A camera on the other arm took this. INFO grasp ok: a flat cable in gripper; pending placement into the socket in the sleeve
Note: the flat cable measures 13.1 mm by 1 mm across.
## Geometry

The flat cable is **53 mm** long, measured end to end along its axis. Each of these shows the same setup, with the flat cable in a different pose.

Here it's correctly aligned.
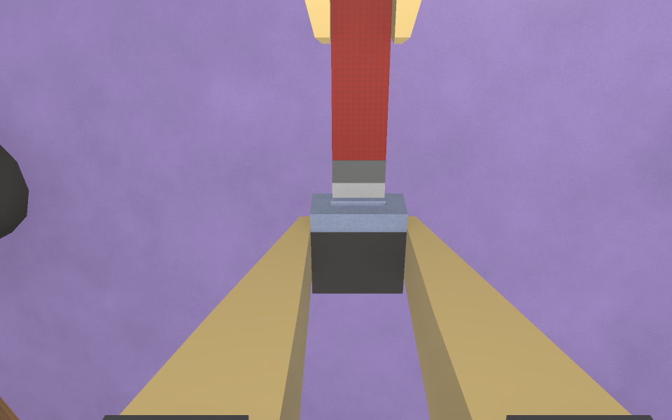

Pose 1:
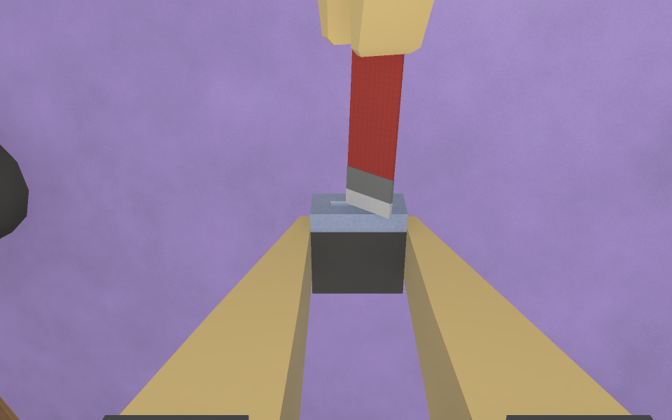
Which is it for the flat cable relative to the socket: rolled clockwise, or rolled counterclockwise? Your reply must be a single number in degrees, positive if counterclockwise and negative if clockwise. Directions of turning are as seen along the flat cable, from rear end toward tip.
-38
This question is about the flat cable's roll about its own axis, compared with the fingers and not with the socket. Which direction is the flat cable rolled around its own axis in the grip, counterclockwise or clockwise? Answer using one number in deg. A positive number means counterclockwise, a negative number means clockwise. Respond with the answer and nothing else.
27
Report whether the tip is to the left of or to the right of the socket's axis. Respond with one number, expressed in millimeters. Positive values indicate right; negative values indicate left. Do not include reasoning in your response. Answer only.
2.4
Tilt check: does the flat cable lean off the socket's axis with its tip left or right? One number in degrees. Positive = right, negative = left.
-2
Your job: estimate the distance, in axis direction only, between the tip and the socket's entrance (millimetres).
0.3 mm

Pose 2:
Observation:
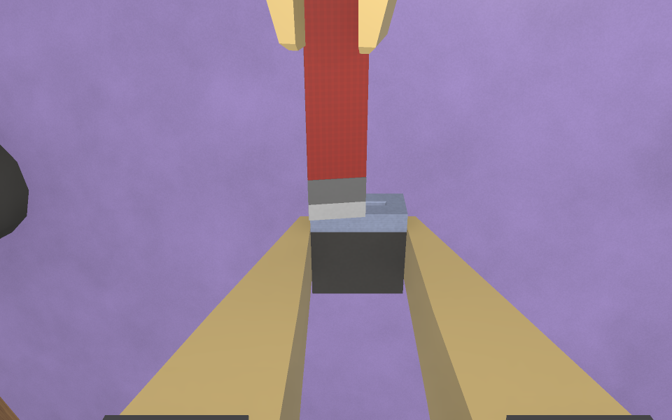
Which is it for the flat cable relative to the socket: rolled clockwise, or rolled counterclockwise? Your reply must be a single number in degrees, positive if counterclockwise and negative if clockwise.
8
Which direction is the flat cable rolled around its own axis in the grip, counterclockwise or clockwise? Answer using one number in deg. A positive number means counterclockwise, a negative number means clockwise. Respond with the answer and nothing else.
21
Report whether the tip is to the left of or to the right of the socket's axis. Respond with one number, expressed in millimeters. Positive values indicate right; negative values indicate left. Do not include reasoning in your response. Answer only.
-5.1
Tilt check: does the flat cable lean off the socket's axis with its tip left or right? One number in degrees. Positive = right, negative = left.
0
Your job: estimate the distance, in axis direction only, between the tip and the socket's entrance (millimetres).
2.6 mm

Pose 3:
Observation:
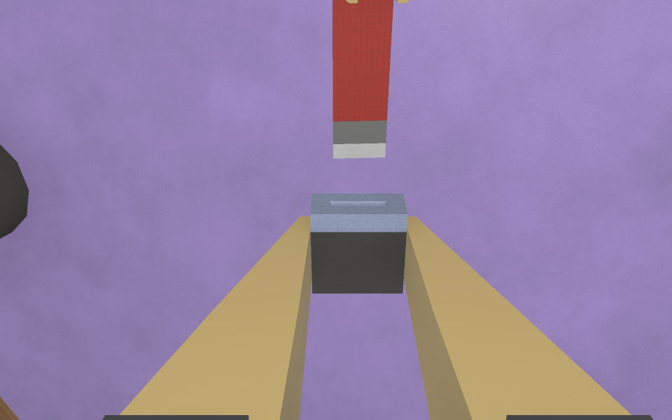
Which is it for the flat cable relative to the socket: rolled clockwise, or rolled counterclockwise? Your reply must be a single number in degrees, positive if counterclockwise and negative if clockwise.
3
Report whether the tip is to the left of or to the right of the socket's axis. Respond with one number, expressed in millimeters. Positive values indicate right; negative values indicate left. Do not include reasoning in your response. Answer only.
0.0
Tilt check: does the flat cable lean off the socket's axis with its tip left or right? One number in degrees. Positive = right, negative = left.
0
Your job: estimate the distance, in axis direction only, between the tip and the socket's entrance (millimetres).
10.6 mm

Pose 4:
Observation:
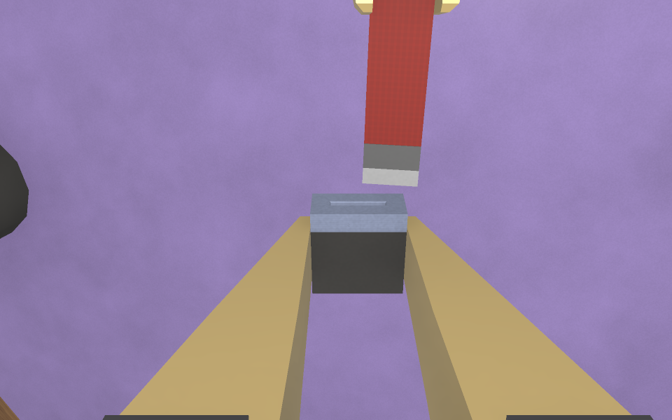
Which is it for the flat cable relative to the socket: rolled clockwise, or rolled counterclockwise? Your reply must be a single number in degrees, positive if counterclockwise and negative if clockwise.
-6
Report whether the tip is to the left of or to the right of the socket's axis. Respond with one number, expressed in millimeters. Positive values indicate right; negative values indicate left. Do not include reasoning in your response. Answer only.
7.6
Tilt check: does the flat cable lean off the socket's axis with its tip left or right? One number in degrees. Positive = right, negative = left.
-1
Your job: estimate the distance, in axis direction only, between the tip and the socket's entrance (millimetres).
7.7 mm

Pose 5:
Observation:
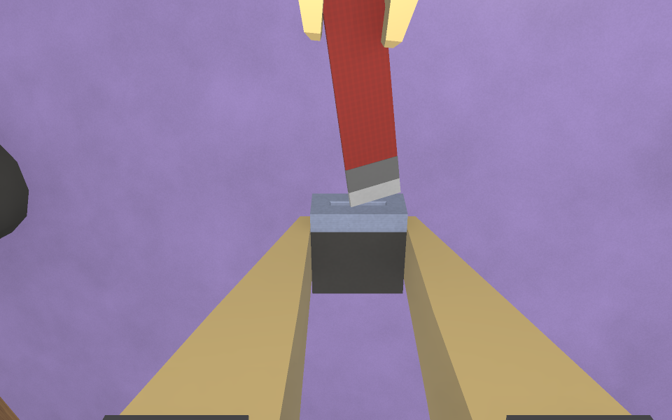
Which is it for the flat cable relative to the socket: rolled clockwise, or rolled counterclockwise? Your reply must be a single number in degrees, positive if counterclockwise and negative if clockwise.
19
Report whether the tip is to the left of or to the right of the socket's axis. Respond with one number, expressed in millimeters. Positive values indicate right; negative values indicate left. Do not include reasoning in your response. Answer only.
4.2
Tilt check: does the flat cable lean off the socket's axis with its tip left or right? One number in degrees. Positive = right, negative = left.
7
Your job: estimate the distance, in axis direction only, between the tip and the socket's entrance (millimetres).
3.3 mm

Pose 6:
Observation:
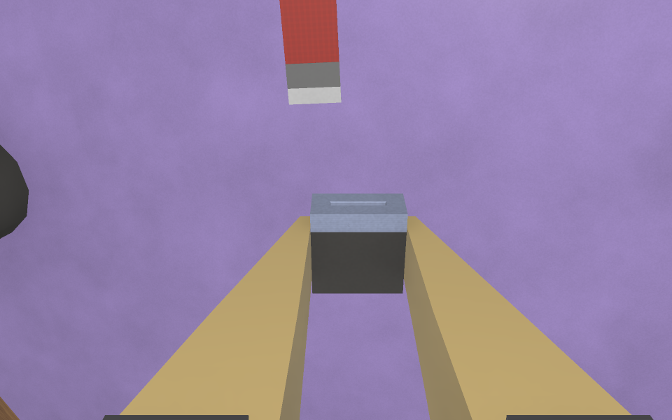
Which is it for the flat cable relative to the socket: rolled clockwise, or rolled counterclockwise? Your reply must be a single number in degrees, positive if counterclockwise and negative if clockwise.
-1
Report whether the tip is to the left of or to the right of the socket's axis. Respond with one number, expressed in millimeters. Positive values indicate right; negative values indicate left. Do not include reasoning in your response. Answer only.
-10.8
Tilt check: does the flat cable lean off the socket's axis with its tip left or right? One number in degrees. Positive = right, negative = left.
3
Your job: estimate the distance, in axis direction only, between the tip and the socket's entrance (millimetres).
22.9 mm

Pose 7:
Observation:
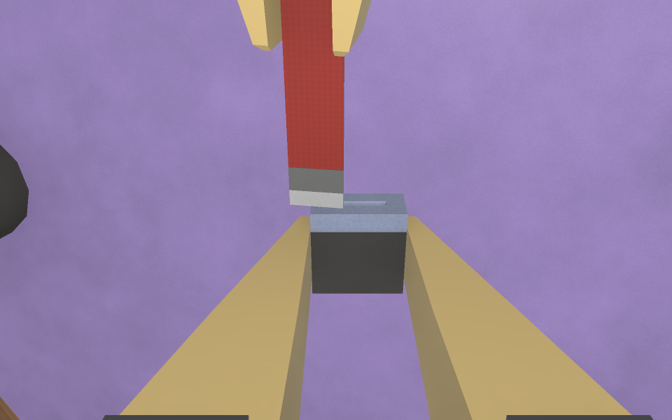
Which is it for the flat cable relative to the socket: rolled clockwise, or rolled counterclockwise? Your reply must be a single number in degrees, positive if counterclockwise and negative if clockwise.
-8
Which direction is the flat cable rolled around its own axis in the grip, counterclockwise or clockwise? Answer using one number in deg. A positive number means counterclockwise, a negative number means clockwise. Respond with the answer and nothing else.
5
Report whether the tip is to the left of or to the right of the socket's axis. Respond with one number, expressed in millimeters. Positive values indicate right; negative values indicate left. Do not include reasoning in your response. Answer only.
-10.3
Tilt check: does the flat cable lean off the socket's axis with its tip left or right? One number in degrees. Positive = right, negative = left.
0
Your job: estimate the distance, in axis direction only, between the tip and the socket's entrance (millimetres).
1.9 mm
